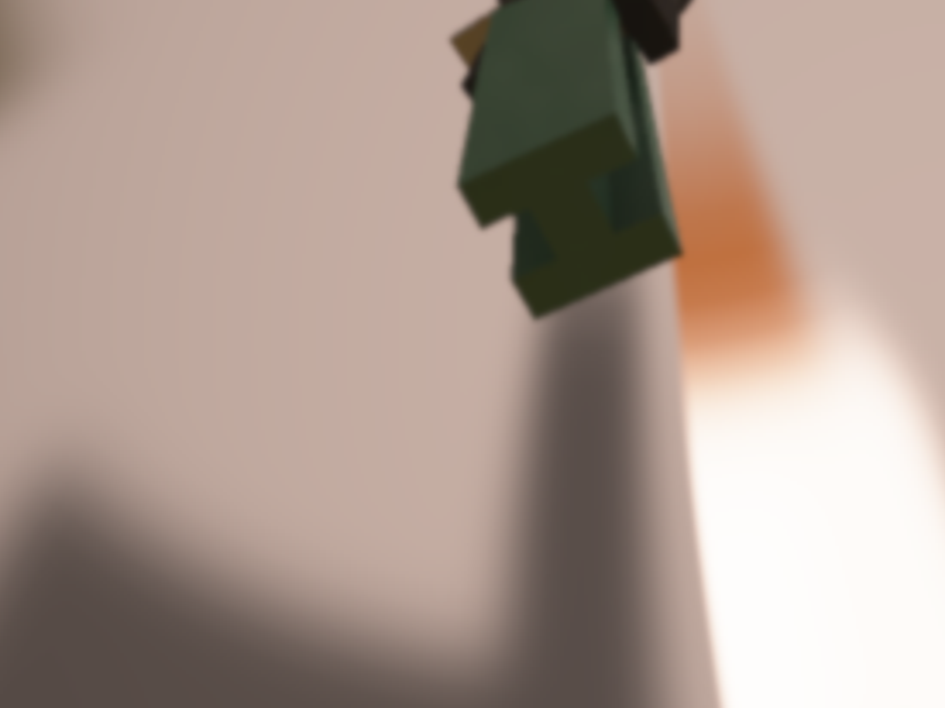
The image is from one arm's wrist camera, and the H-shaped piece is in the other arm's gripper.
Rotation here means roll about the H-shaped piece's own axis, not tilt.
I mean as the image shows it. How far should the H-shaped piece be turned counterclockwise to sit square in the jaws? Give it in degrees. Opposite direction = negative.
8
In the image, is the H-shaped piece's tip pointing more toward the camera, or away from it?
Toward
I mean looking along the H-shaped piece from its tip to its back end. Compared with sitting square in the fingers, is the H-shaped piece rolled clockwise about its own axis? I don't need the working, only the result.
Yes
